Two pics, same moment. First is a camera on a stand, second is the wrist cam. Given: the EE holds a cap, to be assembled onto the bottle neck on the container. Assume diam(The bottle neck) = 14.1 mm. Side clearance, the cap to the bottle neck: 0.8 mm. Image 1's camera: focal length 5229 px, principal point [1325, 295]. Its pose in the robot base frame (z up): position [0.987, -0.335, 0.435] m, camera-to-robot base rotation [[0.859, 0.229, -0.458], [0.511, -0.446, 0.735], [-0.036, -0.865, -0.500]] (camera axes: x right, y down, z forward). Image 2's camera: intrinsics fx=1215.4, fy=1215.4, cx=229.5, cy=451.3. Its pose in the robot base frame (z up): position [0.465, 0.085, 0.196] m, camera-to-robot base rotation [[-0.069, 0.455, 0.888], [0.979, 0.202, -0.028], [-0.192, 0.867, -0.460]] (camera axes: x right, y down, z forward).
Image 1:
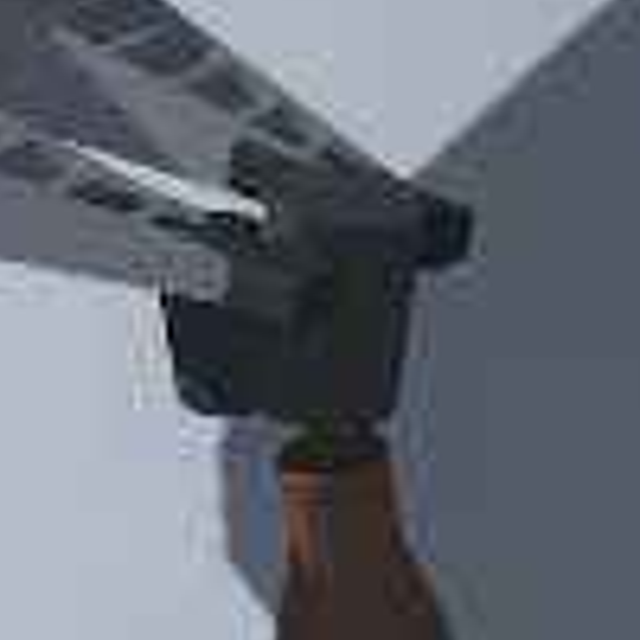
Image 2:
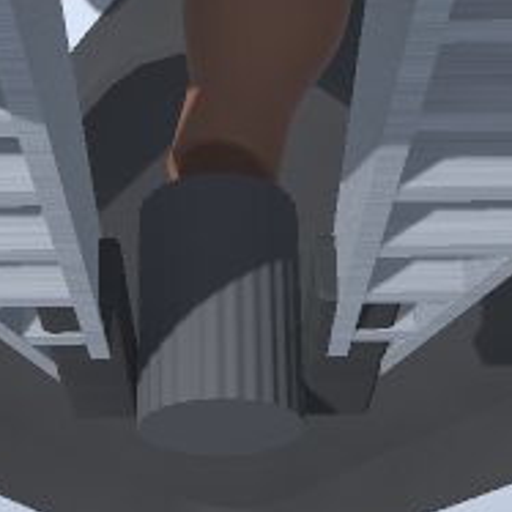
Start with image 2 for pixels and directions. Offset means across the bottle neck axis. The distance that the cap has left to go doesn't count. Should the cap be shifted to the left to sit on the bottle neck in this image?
Yes
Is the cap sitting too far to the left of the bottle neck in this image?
No
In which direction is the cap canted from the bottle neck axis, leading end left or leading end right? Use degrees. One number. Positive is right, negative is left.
-13
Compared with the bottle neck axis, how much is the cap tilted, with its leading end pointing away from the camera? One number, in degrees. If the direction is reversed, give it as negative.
-7
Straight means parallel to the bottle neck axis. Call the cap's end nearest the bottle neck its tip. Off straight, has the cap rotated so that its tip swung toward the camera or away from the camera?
Toward the camera
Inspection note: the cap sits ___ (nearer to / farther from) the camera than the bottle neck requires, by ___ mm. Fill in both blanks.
Nearer to, 1.6 mm
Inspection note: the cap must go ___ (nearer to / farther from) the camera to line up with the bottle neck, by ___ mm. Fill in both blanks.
Farther from, 1.6 mm
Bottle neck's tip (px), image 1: [332, 452]
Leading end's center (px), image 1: [319, 396]
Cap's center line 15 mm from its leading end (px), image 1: [334, 287]
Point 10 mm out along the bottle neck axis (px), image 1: [321, 384]
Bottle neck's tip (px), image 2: [221, 176]
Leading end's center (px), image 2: [218, 215]
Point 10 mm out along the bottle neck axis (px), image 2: [205, 238]
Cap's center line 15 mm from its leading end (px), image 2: [219, 327]
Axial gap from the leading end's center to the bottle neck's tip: 7.3 mm
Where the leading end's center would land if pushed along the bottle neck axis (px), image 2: [229, 169]
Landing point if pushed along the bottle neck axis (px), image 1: [327, 446]
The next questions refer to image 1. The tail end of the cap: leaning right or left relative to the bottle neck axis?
Right
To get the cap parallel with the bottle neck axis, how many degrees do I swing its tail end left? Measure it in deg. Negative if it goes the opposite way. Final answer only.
+15
